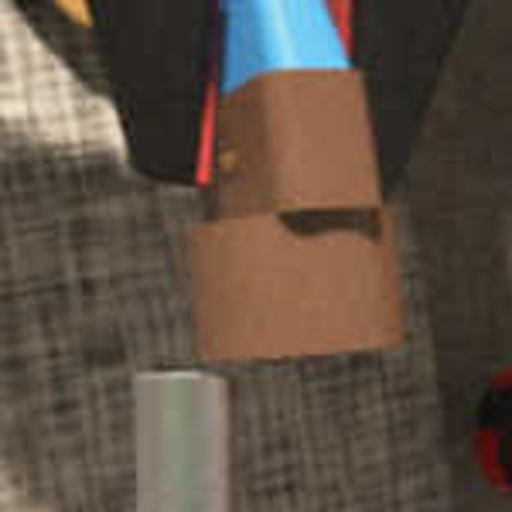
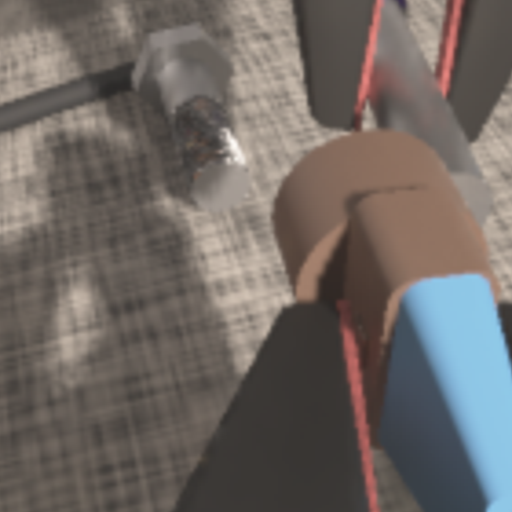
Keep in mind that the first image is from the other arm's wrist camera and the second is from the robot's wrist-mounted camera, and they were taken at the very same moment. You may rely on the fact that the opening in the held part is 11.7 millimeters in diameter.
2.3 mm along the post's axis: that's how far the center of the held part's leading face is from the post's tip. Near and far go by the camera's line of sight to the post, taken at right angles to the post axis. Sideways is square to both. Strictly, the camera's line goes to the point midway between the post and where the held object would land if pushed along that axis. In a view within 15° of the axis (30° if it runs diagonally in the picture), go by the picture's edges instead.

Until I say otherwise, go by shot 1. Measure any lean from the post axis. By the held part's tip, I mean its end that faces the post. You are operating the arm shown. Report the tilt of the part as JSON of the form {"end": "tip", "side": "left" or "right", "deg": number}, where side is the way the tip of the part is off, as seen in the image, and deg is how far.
{"end": "tip", "side": "right", "deg": 5}
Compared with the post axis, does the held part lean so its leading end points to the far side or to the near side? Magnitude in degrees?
Far side, 1 deg
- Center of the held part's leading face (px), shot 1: (301, 352)
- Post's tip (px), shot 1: (184, 375)
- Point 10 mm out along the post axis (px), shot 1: (181, 283)
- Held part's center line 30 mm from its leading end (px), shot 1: (266, 85)
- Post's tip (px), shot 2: (452, 208)
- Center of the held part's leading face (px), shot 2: (361, 205)
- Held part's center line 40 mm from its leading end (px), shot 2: (465, 451)
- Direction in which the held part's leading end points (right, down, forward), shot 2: [-0.16, -0.63, 0.76]
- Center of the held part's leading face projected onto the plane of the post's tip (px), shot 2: (358, 194)
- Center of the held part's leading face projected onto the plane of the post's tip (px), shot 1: (302, 373)
